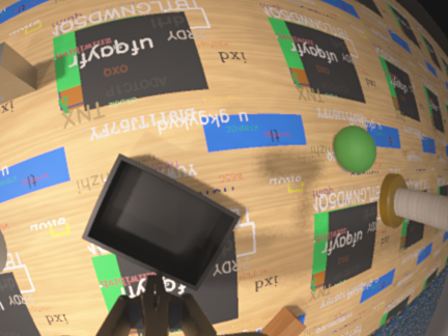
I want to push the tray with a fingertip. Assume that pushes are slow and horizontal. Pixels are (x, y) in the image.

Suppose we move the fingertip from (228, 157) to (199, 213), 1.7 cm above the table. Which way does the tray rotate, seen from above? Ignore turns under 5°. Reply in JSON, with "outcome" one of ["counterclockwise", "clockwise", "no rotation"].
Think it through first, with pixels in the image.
In the image, it goes mostly down.
The center of mass is at (160, 221).
The push's line passes right of the center of mass.
Pushing down, right of the center of mass, turns it clockwise.
Answer: {"outcome": "clockwise"}
